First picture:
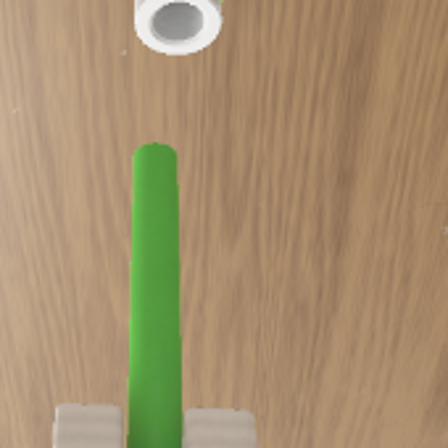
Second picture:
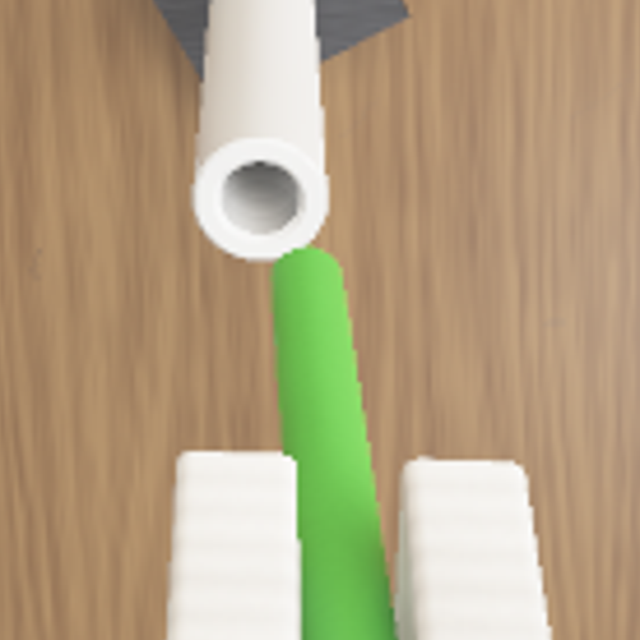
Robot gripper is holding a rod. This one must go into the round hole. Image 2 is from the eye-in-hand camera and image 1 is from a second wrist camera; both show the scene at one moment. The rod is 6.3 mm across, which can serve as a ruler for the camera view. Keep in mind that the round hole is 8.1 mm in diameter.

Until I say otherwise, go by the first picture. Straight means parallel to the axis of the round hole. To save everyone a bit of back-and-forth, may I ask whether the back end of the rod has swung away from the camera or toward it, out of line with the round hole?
Away

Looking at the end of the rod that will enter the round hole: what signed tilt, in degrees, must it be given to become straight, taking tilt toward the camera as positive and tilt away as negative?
-1.8°

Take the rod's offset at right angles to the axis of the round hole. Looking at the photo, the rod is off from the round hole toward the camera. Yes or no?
No

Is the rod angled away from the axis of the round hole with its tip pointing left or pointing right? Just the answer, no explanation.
Right

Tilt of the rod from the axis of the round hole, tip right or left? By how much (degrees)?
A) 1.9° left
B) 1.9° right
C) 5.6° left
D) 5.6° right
B
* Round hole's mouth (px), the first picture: (178, 23)
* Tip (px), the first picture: (155, 157)
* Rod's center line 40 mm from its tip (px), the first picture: (155, 425)
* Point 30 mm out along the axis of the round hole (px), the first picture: (188, 168)
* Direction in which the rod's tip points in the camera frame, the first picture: [0.09, -0.67, 0.73]
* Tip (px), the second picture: (306, 280)
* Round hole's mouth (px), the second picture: (259, 201)
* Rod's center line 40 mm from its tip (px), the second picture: (336, 553)
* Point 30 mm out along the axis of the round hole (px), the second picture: (258, 357)
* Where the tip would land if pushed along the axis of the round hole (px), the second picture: (301, 162)
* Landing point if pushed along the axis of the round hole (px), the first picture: (151, 44)
